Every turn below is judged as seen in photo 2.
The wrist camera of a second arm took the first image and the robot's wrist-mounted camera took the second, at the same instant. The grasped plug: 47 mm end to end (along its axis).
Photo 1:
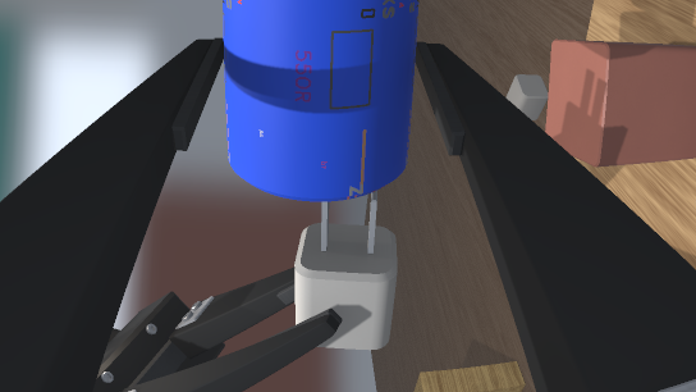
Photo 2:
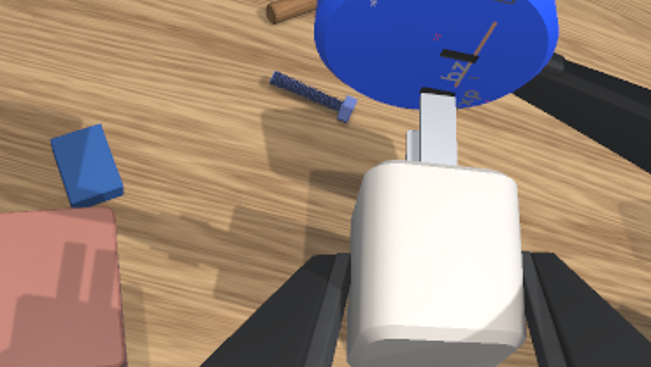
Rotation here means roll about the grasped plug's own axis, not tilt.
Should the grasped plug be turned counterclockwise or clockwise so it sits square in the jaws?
Counterclockwise
